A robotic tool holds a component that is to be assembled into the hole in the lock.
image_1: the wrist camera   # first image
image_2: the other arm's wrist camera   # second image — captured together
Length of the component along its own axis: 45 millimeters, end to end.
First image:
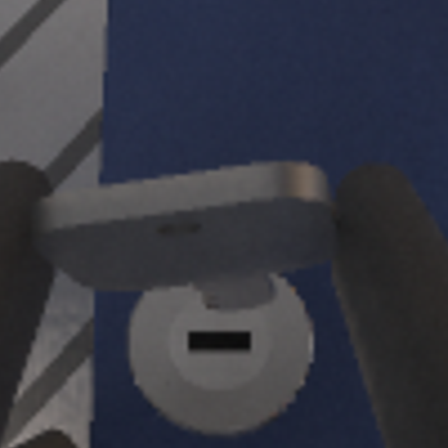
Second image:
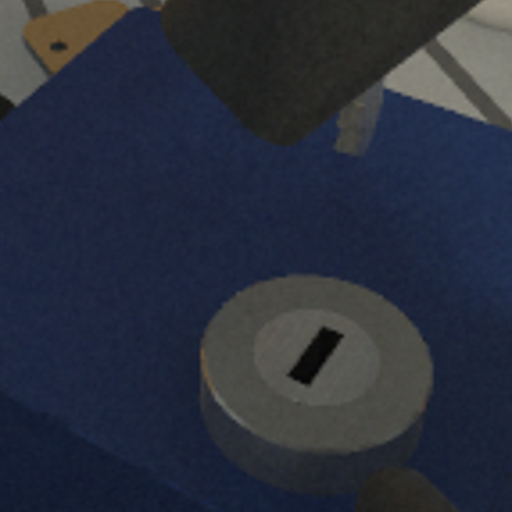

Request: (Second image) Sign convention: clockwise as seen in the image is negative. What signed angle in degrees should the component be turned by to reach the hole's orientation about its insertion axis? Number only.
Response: -6
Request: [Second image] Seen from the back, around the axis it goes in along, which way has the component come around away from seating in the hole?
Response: Counterclockwise
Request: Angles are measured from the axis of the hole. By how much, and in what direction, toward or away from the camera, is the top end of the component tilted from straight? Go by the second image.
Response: 7° toward the camera
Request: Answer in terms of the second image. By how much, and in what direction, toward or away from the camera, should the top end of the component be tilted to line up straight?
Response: 7° away from the camera
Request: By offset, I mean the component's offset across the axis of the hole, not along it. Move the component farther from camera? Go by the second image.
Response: No
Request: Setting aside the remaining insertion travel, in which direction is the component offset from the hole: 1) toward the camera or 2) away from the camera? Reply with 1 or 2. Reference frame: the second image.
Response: 2
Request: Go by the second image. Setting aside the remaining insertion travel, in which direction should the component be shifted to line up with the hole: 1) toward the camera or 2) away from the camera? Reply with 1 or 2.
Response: 1
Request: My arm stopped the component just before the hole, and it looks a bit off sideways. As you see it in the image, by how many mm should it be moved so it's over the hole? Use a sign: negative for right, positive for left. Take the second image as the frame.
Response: +1.3 mm
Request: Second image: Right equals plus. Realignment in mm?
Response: -1.3 mm
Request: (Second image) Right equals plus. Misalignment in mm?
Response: 1.3 mm
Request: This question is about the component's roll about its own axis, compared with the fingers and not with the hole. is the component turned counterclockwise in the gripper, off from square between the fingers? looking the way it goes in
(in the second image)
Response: yes
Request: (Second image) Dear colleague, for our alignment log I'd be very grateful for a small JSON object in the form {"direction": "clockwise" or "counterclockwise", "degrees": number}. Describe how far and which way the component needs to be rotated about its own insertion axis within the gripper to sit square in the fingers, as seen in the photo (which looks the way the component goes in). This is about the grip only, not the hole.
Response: {"direction": "clockwise", "degrees": 6}
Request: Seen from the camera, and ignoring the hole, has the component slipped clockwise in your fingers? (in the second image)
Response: No
